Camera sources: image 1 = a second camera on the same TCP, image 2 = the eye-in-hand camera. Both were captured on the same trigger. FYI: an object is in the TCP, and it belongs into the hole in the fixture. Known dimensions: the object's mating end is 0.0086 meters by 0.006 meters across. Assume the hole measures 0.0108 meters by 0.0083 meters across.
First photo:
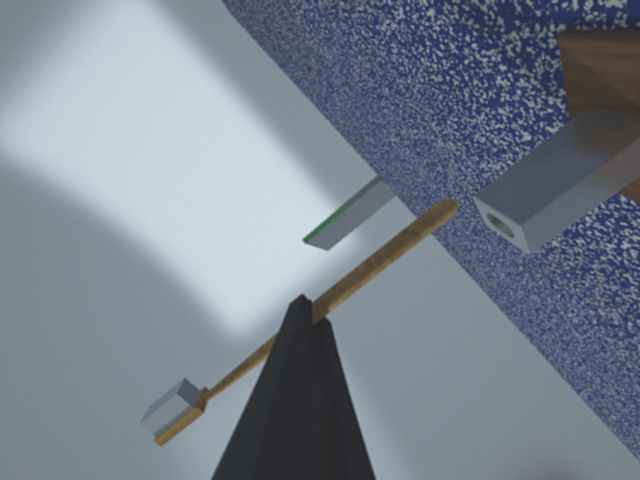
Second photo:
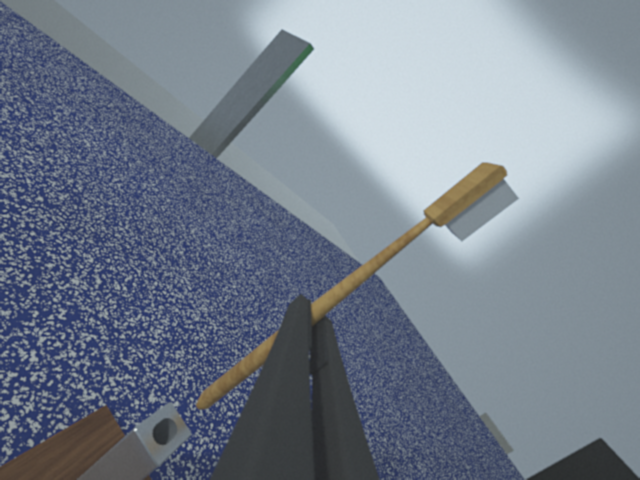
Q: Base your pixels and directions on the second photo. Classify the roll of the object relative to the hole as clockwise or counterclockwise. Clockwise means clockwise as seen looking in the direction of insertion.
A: Counterclockwise
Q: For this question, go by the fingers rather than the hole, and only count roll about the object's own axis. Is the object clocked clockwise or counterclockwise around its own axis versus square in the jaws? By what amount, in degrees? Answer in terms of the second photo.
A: 0 deg
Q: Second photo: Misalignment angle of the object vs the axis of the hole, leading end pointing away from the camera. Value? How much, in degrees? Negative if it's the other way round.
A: 2
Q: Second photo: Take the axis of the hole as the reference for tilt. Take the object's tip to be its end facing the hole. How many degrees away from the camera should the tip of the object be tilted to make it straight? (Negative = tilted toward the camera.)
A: -2°
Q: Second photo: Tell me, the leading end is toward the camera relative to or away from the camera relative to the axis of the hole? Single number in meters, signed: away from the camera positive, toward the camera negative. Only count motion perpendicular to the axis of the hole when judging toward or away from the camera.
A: 0.018
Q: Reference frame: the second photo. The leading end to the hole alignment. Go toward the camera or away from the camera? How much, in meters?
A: Toward, 0.018 m
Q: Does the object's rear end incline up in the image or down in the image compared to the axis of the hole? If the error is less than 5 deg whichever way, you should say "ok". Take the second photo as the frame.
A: ok
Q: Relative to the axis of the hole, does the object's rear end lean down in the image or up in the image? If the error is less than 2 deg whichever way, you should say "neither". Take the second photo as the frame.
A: neither
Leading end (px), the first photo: [454, 201]
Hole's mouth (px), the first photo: [499, 225]
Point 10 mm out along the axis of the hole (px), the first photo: [472, 245]
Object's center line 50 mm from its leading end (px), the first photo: [344, 288]
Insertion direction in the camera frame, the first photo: [0.75, -0.64, -0.17]
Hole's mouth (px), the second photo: [165, 431]
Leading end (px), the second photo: [200, 403]
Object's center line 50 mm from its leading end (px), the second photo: [279, 340]
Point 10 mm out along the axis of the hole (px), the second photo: [181, 417]
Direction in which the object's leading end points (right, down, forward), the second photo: [-0.72, 0.65, 0.26]
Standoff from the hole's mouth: 0.002 m
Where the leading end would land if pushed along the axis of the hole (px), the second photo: [196, 406]
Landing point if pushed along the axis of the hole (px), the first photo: [459, 197]
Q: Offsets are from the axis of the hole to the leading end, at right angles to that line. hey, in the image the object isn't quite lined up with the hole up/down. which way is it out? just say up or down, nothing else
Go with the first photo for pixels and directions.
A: up
